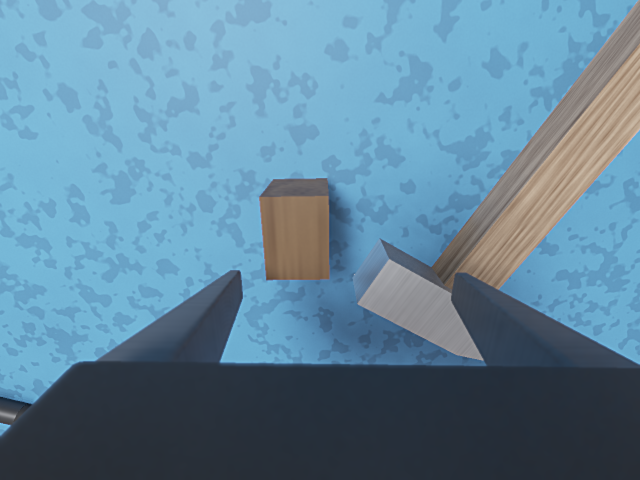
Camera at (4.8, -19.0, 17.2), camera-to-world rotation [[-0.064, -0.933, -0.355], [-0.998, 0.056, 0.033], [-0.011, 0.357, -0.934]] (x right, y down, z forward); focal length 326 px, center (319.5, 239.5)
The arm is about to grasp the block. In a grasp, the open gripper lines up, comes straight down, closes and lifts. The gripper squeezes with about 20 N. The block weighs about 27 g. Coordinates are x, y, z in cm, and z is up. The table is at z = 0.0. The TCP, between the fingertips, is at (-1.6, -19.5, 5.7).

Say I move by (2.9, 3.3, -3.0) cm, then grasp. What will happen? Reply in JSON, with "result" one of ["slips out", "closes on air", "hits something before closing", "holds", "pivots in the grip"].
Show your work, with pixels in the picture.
Open fingertips: (177, 200) and (360, 202)
Their height above the table: 2.7 cm
Way in: clear.
The fingers overlap it by 1.4 cm from their tips.
Width at the pads: 3.0 cm
Once gripped, the pads press on it about 5° from head-on.
Weight: about 27 g
Center of mass: (299, 225), 1.5 cm horizontally from the middle of where it's gripped
The pads can hold that.
Answer: {"result": "holds"}
